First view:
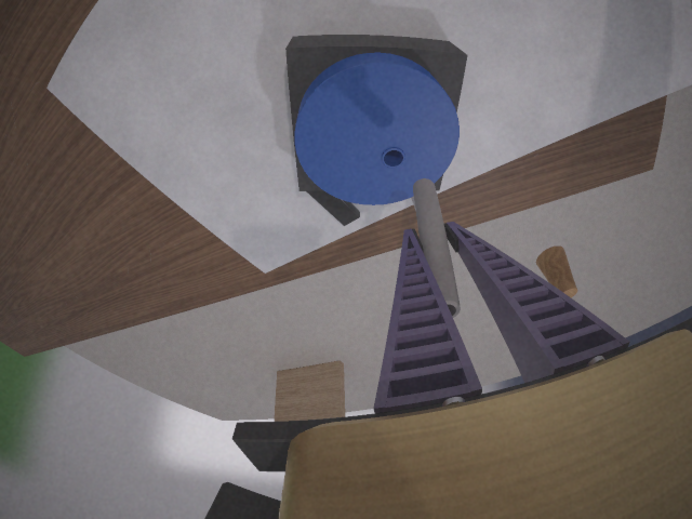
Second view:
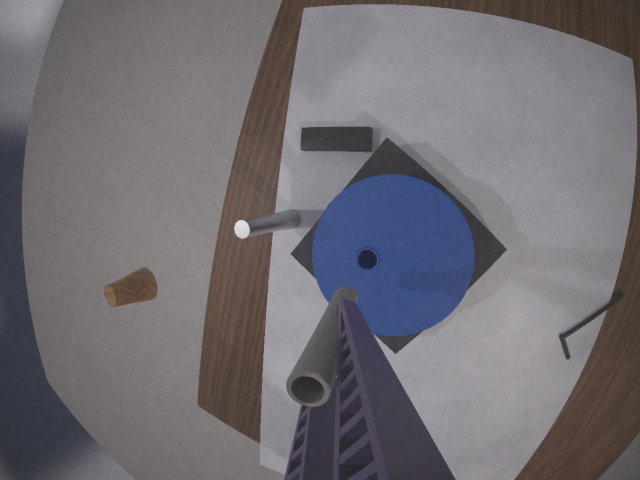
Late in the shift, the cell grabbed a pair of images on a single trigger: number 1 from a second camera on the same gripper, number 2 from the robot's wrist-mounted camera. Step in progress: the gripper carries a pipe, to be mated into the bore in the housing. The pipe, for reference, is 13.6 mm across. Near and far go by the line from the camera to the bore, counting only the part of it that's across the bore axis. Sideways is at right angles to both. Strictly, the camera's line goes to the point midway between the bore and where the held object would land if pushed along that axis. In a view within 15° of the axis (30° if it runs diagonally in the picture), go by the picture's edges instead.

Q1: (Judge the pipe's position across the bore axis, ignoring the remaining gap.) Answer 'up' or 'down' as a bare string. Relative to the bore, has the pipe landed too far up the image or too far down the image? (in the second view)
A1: down

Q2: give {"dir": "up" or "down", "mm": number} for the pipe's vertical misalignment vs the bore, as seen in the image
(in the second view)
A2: {"dir": "down", "mm": 13.0}

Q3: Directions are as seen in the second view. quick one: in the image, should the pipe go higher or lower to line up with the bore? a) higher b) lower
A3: a

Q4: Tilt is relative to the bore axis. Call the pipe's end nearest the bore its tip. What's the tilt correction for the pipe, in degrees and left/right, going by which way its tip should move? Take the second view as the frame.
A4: 8.1° right

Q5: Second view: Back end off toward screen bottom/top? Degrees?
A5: Toward screen top, 1.6°

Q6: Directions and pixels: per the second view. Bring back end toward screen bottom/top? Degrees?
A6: Toward screen bottom, 1.6°

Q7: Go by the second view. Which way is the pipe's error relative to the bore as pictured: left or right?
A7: Left
